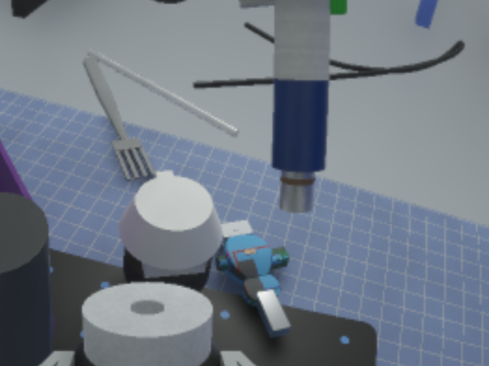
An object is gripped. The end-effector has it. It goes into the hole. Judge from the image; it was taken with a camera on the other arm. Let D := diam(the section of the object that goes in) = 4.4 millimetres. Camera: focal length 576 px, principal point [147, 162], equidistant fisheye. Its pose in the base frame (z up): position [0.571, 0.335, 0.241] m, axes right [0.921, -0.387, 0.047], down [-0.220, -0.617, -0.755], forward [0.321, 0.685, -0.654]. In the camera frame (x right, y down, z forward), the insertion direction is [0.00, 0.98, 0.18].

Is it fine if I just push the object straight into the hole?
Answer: Not yet. Move the object 20 mm left and 4 mm to the far side. Then slide it straight in.
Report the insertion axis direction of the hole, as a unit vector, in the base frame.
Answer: [-0.16, -0.48, -0.86]
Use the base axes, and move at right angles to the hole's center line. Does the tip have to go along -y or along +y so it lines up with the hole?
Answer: +y
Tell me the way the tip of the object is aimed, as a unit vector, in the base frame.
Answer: [-0.16, -0.48, -0.86]
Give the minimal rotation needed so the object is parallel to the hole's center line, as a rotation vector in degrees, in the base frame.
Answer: [0, 0, 0]
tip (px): [296, 208]
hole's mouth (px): [147, 306]
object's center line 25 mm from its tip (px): [302, 11]
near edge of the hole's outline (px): [145, 314]
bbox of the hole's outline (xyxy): [130, 299, 164, 314]
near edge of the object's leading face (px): [298, 213]
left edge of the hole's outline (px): [130, 305]
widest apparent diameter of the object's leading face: 34 px
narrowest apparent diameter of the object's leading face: 9 px
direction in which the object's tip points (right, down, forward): [0.00, 0.98, 0.18]
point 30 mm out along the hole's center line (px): [147, 97]
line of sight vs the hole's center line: 65.2°
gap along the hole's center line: 16 mm
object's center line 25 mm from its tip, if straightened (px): [302, 11]
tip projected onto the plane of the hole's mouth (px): [287, 323]
